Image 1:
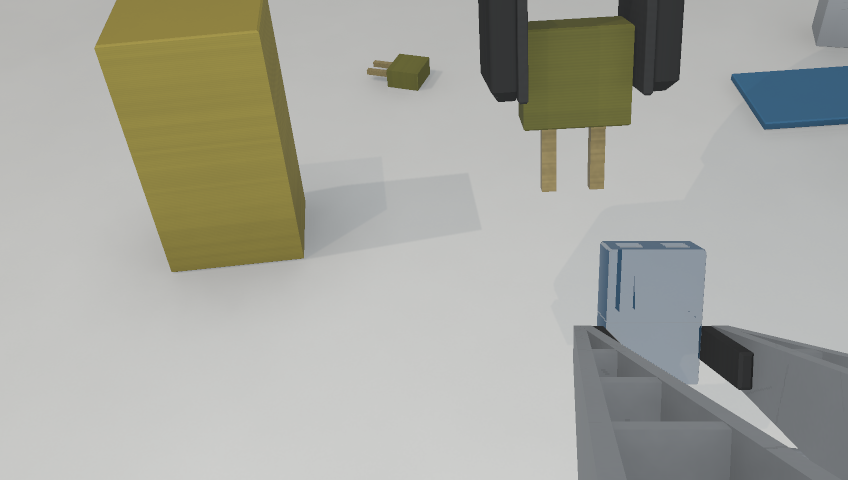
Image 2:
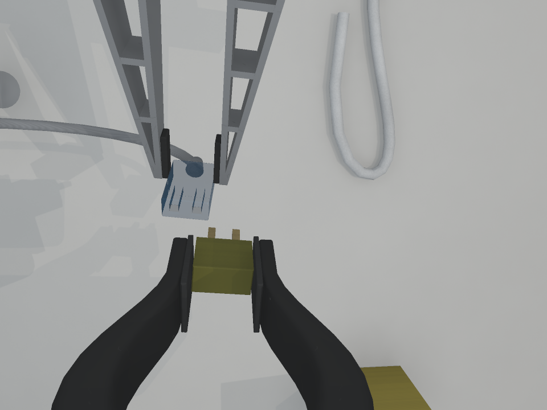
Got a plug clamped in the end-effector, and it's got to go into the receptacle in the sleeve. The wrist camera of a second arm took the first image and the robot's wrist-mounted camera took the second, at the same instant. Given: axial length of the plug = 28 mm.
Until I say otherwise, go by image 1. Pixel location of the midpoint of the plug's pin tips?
(571, 188)
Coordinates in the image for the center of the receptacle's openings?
(652, 245)
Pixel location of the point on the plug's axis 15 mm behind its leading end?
(573, 101)
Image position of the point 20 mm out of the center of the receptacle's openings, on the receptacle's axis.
(658, 129)
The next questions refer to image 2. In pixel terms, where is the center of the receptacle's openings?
(185, 210)
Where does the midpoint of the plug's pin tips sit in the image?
(223, 231)
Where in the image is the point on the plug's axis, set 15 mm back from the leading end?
(223, 256)
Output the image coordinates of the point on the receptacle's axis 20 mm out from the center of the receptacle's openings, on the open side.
(175, 251)
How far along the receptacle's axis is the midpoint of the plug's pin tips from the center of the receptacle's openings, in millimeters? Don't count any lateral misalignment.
10 mm
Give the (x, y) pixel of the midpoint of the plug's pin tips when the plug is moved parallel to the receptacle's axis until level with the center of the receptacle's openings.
(226, 211)
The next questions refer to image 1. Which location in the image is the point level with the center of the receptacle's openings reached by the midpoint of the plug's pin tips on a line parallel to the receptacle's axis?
(570, 246)
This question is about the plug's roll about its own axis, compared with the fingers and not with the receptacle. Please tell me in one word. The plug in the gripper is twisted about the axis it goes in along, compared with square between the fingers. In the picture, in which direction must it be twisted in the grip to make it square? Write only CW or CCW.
CCW
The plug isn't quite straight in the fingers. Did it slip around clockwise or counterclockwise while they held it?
It slipped around clockwise, 3 degrees.
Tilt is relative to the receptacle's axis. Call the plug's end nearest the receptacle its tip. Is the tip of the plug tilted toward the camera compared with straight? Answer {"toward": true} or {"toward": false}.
{"toward": false}
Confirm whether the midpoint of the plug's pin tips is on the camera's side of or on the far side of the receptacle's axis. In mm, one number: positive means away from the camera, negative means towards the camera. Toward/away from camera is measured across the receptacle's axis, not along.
-4
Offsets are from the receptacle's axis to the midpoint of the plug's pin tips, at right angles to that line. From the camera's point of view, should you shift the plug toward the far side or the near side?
The far side
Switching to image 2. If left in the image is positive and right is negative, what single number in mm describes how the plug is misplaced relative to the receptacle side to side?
-14 mm
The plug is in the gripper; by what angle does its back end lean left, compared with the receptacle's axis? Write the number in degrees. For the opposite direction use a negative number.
-2
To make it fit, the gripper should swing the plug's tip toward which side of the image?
Right
